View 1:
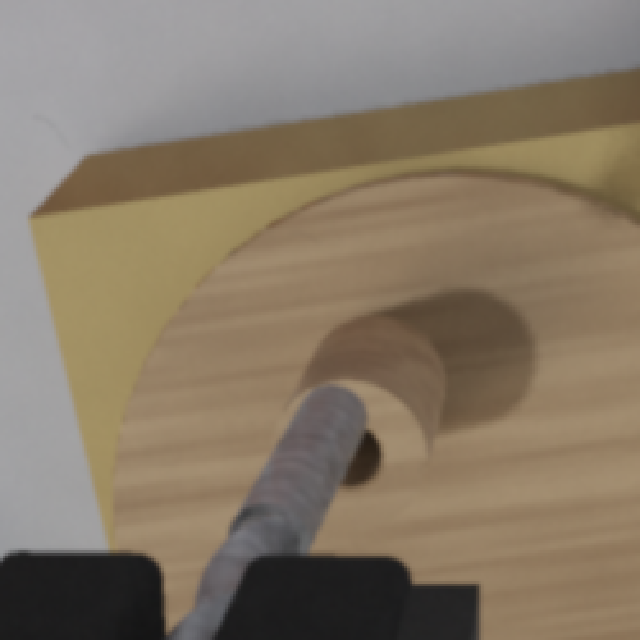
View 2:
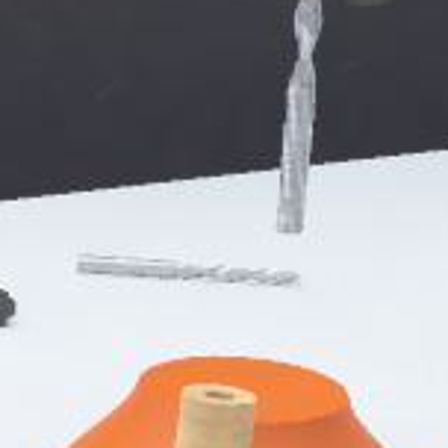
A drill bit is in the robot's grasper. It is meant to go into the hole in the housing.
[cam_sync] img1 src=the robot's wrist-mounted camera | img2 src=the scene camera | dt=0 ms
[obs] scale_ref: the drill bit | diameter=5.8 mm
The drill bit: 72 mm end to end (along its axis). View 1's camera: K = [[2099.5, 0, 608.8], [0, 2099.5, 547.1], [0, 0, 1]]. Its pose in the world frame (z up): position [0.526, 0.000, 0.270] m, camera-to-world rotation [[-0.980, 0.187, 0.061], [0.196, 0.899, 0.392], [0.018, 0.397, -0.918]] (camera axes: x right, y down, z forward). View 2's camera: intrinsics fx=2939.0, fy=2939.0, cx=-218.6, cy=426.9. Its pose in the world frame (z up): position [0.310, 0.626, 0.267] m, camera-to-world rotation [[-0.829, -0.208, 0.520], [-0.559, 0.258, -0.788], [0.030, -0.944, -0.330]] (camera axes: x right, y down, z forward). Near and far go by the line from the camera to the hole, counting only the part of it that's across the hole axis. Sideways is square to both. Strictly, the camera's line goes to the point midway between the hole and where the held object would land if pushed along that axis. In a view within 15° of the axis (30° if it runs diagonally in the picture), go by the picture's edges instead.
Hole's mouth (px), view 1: (349, 456)
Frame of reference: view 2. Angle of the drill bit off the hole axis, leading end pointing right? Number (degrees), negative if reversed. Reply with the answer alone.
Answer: 2
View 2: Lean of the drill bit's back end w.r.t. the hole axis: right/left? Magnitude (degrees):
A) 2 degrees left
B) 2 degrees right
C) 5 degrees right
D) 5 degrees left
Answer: A
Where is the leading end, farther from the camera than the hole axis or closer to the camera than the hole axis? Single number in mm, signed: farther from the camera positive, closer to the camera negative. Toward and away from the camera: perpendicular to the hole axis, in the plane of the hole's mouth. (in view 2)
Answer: 9.7
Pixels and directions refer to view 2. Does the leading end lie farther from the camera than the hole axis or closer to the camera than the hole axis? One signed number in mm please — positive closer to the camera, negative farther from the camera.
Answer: -9.7
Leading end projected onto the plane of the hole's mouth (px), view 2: (269, 389)
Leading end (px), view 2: (289, 232)
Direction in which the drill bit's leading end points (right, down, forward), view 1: [0.02, -0.34, 0.94]
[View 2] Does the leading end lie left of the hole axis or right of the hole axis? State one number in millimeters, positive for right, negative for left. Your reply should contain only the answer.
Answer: 10.6
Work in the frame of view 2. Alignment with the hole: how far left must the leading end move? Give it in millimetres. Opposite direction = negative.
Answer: 10.6
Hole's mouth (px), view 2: (219, 394)
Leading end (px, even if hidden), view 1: (334, 415)
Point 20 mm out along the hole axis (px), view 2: (229, 304)
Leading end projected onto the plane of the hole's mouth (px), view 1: (374, 322)
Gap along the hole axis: 35.1 mm
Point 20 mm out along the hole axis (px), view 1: (325, 516)
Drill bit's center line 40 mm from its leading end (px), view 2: (305, 47)
